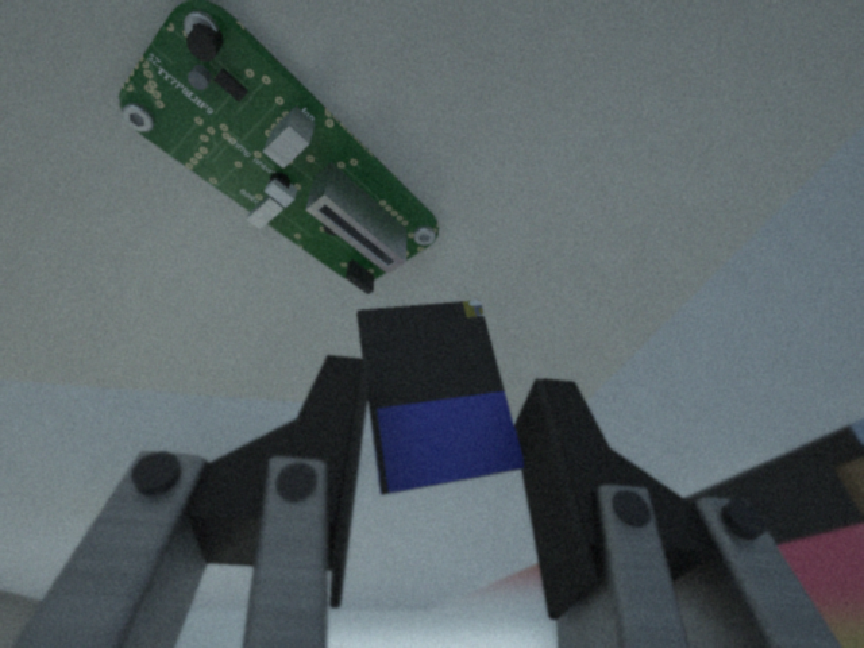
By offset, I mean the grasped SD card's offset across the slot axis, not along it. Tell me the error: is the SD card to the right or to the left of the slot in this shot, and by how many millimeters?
To the right, 14 millimeters
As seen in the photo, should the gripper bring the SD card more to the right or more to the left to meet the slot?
It should bring it more to the left.
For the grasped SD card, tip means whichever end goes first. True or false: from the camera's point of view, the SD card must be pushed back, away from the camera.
True
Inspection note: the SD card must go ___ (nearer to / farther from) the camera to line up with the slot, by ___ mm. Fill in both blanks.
Farther from, 12 mm
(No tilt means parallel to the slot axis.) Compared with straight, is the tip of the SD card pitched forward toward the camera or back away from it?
The tip is pitched forward toward the camera.
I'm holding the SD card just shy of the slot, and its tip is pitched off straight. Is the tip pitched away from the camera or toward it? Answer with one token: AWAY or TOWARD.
TOWARD
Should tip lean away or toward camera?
away
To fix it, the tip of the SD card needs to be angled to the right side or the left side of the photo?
It needs to be angled to the right side.
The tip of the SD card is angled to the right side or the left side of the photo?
It is angled to the left side.
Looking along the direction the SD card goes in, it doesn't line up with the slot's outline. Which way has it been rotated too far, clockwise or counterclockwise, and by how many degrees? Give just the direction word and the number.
counterclockwise 41.7
